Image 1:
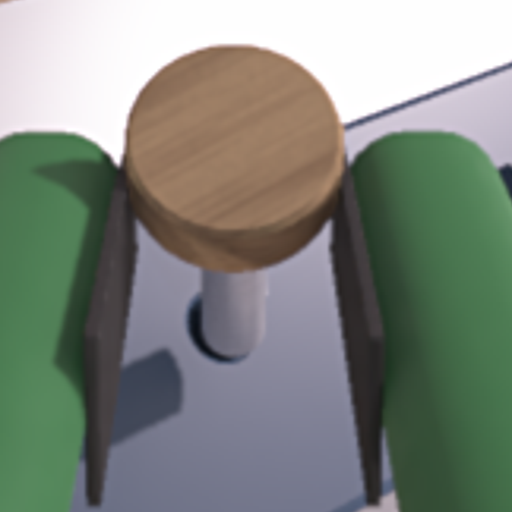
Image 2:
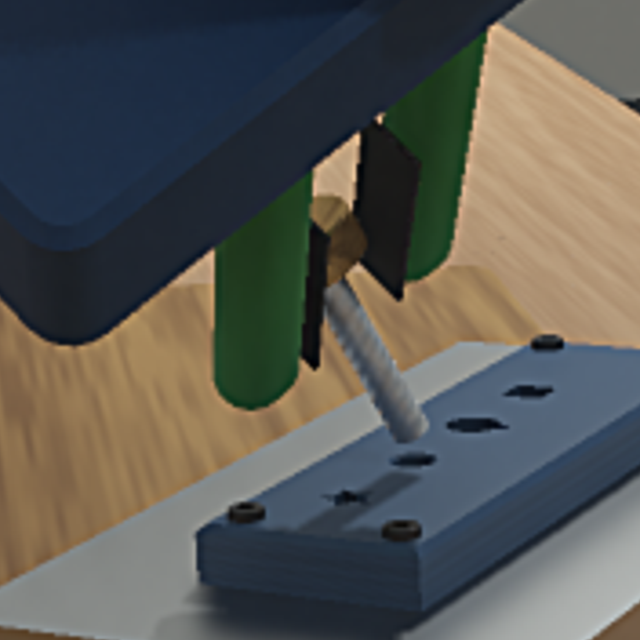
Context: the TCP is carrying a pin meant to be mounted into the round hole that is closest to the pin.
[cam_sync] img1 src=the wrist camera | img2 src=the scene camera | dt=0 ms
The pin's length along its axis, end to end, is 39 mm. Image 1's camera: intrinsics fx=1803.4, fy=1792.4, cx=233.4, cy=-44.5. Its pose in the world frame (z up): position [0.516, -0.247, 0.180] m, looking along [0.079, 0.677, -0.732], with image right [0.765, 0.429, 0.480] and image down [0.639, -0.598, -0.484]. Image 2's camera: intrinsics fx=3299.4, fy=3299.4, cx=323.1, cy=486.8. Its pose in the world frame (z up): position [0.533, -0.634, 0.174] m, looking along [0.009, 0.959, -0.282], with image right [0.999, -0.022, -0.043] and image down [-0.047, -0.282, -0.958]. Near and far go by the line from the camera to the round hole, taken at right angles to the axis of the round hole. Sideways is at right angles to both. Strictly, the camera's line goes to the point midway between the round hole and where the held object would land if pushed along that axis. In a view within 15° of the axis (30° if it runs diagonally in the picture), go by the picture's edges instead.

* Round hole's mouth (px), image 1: (220, 326)
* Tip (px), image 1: (233, 327)
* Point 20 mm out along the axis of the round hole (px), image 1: (328, 251)
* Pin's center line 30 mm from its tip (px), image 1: (233, 186)
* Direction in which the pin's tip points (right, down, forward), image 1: [0.00, 0.55, 0.84]
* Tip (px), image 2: (411, 431)
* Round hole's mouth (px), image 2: (412, 460)
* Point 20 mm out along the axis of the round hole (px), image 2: (408, 332)
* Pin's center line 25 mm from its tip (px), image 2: (337, 302)
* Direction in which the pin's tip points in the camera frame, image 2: [0.45, 0.75, 0.48]
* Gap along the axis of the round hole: 5 mm
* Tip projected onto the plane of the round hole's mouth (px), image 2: (412, 464)
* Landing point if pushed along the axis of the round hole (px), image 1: (207, 345)
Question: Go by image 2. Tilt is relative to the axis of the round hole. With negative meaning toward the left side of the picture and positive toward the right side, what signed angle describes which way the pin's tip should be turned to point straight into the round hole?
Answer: -24°
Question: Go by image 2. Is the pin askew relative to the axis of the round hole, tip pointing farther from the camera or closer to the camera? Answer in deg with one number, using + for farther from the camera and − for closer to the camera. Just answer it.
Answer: 16
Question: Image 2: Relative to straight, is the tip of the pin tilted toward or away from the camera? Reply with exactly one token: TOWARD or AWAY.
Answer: AWAY
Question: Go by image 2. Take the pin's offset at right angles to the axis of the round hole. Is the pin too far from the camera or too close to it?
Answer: Too close to the camera, by 3 mm.
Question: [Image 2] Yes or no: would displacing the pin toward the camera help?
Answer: No
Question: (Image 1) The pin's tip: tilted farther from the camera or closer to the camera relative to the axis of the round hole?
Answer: Farther
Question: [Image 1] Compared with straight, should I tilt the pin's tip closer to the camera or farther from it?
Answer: Closer to the camera.
